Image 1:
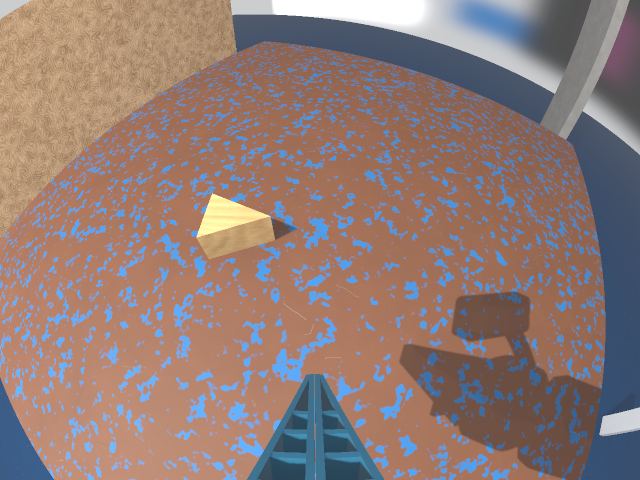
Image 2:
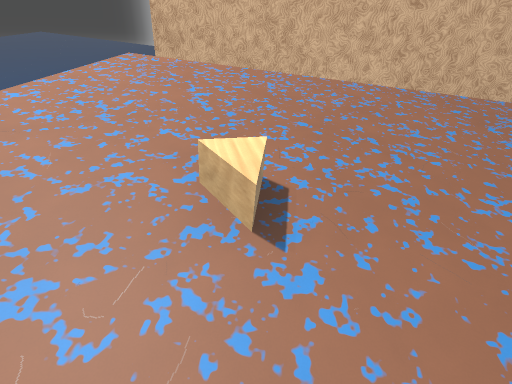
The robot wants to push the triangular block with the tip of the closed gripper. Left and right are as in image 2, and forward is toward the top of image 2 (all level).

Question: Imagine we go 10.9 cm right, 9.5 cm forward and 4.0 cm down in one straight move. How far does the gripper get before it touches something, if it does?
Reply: All the way
